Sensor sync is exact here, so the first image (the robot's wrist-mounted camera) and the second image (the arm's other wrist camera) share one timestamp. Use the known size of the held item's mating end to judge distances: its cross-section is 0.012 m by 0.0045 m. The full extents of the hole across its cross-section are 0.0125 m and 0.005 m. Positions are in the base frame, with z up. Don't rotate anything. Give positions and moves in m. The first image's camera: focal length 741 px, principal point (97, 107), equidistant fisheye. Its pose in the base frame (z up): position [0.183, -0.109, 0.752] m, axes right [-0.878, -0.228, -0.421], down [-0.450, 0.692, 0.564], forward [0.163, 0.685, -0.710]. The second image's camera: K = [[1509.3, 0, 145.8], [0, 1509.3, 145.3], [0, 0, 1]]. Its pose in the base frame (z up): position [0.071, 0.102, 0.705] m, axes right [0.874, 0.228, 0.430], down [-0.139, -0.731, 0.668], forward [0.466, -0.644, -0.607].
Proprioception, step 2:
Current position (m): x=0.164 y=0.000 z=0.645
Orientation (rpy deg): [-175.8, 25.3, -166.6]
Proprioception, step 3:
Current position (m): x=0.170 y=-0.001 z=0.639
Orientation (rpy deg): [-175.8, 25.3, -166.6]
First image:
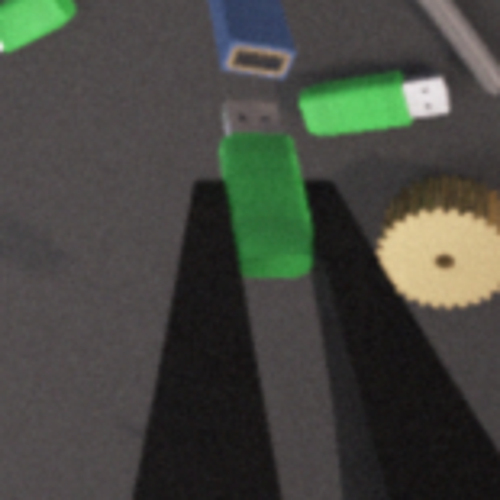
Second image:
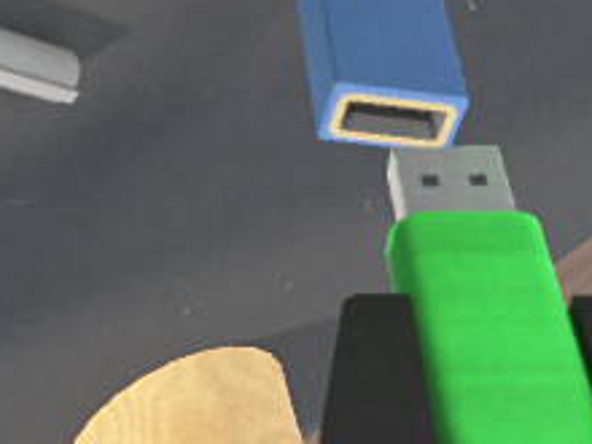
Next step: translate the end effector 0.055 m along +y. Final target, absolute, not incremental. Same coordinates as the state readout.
x=0.170 y=0.054 z=0.639
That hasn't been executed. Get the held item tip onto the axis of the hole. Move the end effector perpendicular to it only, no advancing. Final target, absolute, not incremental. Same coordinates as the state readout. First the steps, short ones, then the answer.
Now at x=0.170 y=-0.001 z=0.639
Move by x=-0.002 y=-0.005 z=-0.001
x: 0.170 - 0.002 = 0.168
y: -0.001 - 0.005 = -0.006
z: 0.639 - 0.001 = 0.638
Answer: x=0.168 y=-0.006 z=0.638
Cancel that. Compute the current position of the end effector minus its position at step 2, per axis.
x=0.006 y=-0.001 z=-0.006
